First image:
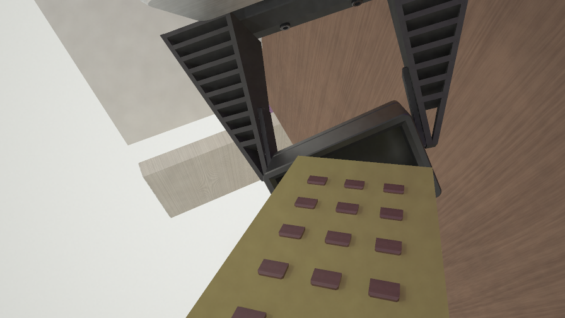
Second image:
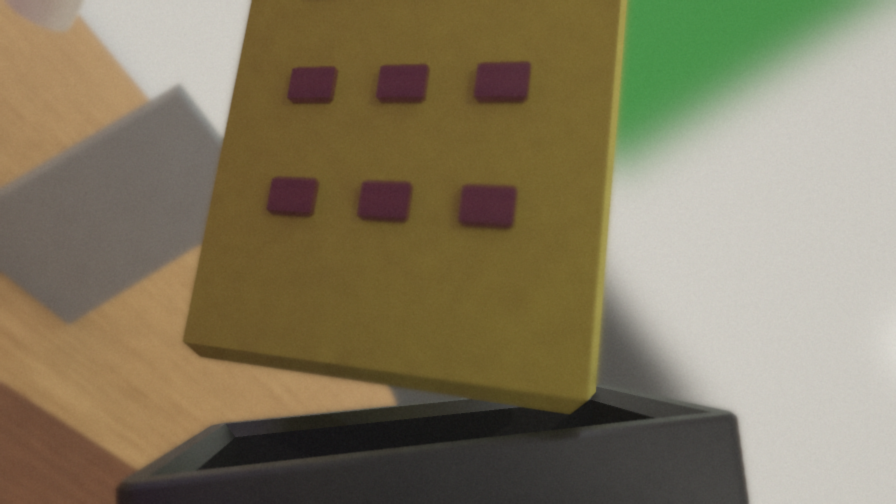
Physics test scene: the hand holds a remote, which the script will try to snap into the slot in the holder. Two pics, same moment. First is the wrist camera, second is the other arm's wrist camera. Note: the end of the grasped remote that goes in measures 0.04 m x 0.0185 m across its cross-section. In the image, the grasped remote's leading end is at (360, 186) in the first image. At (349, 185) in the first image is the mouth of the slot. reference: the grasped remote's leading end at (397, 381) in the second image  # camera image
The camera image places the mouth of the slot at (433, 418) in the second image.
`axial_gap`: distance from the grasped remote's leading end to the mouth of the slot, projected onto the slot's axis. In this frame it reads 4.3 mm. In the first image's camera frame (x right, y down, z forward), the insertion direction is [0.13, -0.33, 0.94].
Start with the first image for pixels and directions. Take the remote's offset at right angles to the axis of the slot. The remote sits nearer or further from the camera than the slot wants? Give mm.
Nearer, 1.2 mm.

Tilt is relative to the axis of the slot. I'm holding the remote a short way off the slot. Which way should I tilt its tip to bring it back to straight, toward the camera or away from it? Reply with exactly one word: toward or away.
away

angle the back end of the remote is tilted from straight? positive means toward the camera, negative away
-4°

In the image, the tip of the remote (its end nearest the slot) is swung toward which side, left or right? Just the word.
right

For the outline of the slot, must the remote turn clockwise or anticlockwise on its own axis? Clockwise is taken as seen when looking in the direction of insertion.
anticlockwise

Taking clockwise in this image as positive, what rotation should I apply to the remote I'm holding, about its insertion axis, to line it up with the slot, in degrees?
-25°
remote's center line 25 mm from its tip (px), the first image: (348, 231)
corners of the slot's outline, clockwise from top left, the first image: (274, 180), (402, 126), (429, 190), (304, 236)
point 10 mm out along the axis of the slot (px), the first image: (351, 198)
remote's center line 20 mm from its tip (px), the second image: (422, 198)
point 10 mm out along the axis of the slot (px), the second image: (427, 324)
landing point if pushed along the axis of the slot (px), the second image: (399, 422)
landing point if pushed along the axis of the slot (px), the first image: (359, 180)

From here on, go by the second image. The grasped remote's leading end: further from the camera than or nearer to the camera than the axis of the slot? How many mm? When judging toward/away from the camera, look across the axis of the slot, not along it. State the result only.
nearer, 0.5 mm

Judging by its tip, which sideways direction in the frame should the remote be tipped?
Right
